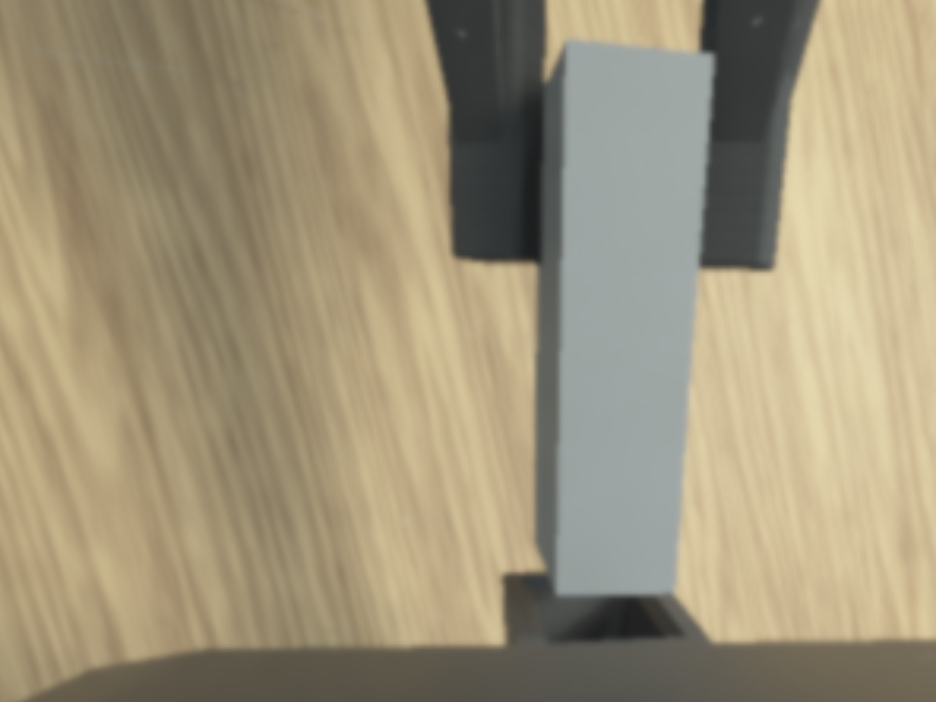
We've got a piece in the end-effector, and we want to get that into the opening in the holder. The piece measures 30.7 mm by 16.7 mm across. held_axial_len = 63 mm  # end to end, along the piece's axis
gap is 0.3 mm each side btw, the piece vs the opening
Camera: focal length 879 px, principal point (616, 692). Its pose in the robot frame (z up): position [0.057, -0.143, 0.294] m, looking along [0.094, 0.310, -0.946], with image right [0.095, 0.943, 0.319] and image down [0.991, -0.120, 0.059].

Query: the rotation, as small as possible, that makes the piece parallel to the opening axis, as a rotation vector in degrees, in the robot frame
[1, 0, 2]

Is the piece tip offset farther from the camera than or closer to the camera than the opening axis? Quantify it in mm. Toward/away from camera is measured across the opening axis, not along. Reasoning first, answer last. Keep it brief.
Tip at (598, 566), opening at (595, 603)
Gap along the axis ≈ 6.6 mm
Pushed straight in, it lands at (598, 608)
Its miss has a component of 4.3 px closer to the camera
Scale that way ≈ 1.9 px/mm
Offset = 4.3 / 1.9 = 2.3 mm
Answer: closer, 2.3 mm

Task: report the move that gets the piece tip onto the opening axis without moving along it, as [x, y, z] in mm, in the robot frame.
[-0.7, 0.3, -2.2]

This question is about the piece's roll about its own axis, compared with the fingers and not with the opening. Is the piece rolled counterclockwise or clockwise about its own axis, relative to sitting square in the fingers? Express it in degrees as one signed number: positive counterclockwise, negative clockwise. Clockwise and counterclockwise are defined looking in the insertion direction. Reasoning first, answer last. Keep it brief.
Across its tip, its midline runs from (543, 567) to (651, 566)
Square in the fingers, that would run from (547, 560) to (650, 573)
So it's rolled about 28° counterclockwise
Answer: +28

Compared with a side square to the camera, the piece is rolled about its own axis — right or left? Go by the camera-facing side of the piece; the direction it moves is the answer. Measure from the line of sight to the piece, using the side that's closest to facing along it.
right

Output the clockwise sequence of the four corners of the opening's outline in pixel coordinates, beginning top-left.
(532, 579), (630, 575), (670, 633), (551, 638)

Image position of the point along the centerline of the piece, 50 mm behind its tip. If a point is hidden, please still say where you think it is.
(611, 196)

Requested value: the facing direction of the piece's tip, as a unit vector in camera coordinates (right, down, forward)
[-0.04, 0.92, 0.39]

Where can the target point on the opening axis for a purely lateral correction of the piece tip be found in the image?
(595, 563)

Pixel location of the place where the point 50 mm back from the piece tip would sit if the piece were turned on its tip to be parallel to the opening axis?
(599, 196)
